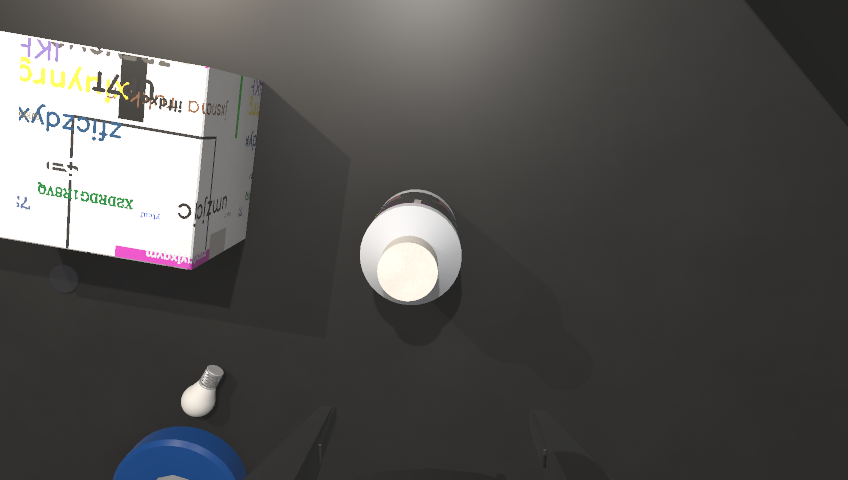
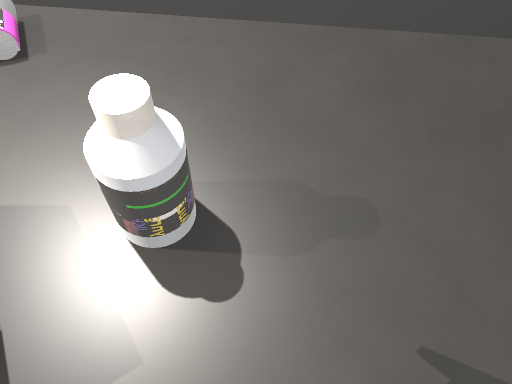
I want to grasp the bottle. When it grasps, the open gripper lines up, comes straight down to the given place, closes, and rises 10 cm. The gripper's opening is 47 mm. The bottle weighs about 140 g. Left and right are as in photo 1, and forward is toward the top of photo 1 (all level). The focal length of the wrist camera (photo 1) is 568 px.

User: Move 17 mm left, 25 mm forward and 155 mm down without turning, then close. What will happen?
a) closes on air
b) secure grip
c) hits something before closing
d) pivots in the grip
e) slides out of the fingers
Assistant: e

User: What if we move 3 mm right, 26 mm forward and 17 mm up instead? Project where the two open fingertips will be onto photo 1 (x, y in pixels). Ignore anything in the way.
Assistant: (331, 334) and (559, 339)

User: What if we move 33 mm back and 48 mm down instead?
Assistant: (364, 432) and (503, 435)

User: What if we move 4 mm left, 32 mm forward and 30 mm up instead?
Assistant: (280, 332) and (539, 337)
